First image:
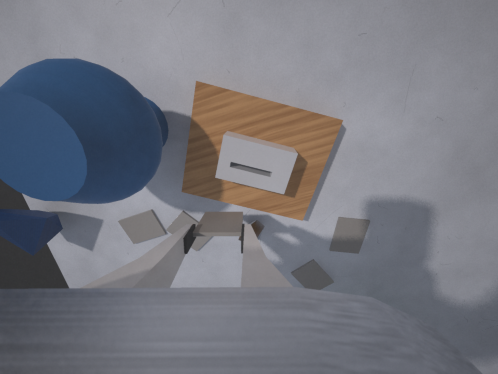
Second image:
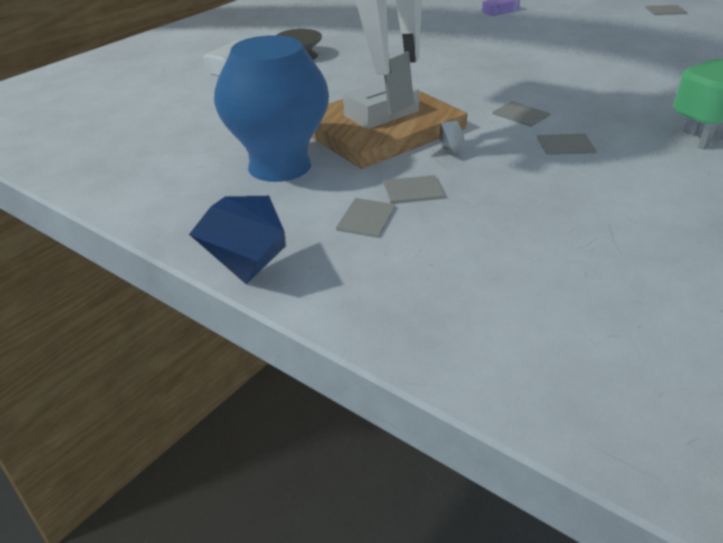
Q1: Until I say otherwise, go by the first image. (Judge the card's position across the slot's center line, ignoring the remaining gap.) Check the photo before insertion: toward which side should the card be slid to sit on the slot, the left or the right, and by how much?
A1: The right, 9.9 mm

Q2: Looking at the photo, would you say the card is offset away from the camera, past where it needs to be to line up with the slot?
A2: Yes

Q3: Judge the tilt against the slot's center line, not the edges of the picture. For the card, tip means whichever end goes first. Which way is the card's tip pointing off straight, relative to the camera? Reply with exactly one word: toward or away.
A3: away

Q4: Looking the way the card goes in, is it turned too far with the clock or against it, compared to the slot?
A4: Against it
